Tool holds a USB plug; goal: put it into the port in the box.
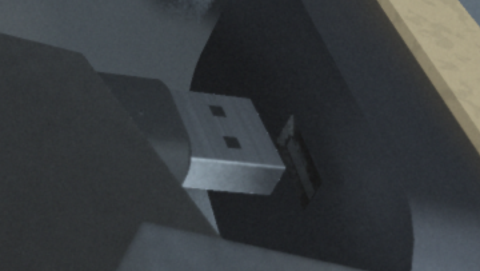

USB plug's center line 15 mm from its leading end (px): (143, 133)
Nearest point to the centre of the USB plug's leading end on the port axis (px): (258, 152)
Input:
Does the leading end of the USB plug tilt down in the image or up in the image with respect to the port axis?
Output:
Up
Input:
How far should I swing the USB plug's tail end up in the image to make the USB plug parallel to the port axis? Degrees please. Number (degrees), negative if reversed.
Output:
+5.9
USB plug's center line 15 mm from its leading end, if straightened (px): (142, 118)
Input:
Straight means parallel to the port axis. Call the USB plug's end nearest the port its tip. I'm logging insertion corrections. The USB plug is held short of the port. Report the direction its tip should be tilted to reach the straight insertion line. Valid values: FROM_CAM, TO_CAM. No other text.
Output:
TO_CAM
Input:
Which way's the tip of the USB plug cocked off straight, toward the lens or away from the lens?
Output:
Away
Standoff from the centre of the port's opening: 5.1 mm
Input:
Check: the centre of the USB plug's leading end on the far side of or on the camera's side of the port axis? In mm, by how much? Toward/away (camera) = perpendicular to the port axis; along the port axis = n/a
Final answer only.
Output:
Camera's side, 0.2 mm
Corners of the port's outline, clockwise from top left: (292, 113), (322, 182), (303, 212), (275, 142)
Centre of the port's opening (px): (297, 161)
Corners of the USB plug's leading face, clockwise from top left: (250, 97), (287, 168), (271, 196), (236, 125)
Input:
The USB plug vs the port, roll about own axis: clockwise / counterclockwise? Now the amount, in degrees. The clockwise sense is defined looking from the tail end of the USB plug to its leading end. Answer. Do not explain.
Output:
Clockwise, 1.5°
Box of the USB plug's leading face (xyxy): [236, 97, 287, 196]
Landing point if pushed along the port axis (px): (299, 154)
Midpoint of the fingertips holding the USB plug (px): (9, 83)
